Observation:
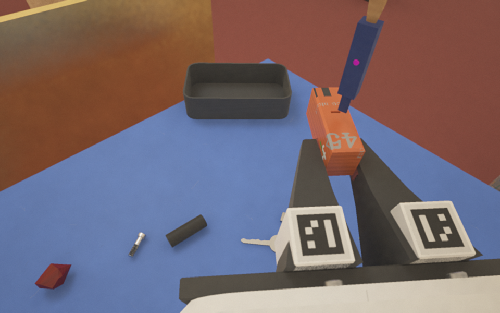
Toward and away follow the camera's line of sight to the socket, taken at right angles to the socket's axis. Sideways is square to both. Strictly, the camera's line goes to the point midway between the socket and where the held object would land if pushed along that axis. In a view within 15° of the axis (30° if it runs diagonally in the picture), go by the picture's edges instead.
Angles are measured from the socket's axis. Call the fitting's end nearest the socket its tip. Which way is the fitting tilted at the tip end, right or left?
Right
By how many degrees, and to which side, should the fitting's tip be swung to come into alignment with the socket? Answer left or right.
2 degrees, left
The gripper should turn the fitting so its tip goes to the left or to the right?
So the tip goes to the left.
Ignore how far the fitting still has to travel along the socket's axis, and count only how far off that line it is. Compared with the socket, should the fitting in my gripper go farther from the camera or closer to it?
It should go farther from the camera.
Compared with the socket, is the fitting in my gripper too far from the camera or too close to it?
It's too close to the camera.
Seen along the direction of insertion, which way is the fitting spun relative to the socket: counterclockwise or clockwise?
It's spun clockwise.
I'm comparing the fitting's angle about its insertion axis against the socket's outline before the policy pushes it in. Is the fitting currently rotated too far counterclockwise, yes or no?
No.
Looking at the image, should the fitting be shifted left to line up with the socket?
Yes
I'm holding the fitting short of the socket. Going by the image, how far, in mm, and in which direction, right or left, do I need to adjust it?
2.2 mm, left
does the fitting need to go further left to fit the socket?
yes
